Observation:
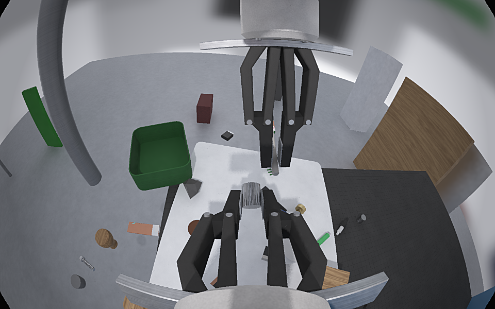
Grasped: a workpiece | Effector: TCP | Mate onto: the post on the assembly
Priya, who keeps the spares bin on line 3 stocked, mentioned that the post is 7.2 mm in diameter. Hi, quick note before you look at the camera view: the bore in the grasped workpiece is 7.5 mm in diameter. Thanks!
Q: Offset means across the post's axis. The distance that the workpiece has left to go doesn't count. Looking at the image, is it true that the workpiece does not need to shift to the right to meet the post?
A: No
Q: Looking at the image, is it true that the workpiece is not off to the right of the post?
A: Yes
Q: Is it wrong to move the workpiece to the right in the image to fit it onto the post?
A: No
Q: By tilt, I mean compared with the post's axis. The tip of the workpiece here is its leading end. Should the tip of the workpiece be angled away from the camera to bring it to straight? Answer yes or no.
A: yes
